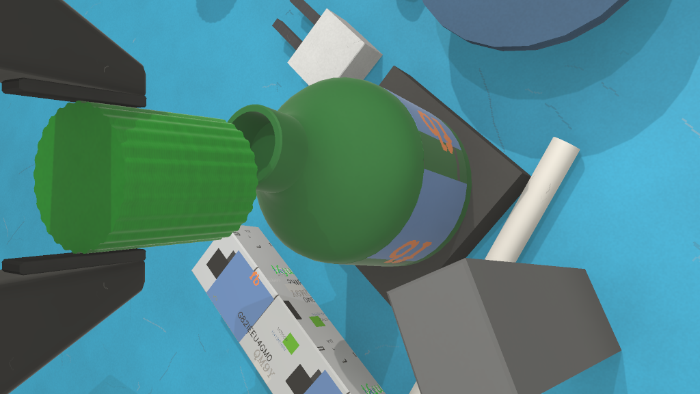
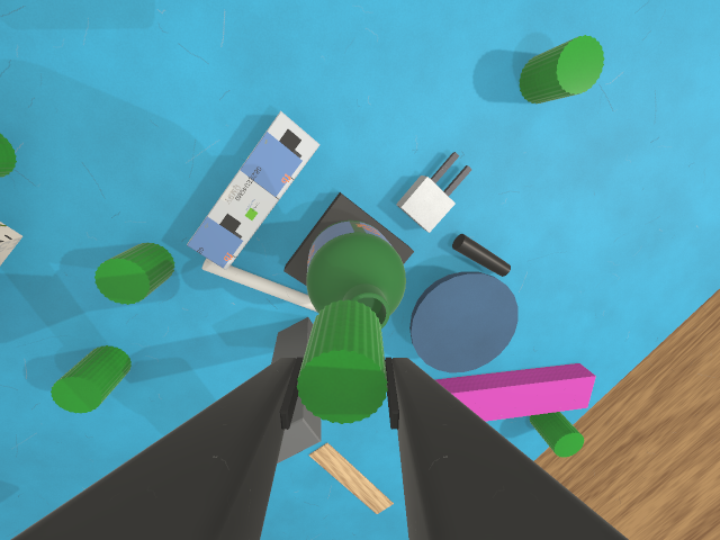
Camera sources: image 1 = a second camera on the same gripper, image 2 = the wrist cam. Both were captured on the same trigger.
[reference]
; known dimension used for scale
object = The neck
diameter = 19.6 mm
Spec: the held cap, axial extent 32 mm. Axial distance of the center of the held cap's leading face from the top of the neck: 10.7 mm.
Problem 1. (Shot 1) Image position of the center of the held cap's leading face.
[211, 179]

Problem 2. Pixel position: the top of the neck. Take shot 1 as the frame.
[248, 145]

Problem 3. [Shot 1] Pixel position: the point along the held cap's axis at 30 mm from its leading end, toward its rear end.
[85, 177]

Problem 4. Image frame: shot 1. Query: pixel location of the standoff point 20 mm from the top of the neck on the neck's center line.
[181, 126]

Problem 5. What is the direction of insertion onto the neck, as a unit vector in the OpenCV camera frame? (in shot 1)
[0.54, 0.12, 0.83]

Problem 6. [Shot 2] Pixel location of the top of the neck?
[367, 314]

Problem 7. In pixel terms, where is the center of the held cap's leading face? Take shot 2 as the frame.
[347, 330]

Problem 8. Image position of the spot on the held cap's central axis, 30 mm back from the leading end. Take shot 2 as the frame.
[342, 384]

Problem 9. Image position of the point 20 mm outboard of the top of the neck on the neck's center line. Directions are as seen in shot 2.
[375, 341]

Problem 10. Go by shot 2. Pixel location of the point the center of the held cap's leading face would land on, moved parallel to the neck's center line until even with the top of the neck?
[344, 317]

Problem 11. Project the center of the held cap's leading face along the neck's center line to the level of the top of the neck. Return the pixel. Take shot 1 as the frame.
[245, 185]

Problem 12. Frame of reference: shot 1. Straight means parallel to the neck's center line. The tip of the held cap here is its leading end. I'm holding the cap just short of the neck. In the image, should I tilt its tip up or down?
Down

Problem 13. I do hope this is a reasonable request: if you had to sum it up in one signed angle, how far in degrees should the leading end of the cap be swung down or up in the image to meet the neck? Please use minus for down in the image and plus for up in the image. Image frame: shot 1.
-7°

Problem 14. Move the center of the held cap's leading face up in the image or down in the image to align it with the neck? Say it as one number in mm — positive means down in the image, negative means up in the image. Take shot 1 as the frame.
-9.2

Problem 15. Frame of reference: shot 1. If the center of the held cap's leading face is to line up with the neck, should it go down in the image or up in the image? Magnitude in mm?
Up, 9.2 mm

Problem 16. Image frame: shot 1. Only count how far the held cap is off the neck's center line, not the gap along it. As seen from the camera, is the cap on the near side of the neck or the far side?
near

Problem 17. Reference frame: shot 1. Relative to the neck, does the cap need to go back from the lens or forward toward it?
Back from the lens, 2.1 mm.

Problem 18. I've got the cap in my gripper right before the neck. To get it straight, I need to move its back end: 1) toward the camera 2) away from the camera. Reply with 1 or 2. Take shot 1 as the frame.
2

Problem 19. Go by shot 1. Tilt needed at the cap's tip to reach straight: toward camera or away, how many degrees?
Toward, 2°

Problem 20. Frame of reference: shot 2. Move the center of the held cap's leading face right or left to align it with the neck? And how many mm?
Right, 9.3 mm

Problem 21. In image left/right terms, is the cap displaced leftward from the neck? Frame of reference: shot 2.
Yes
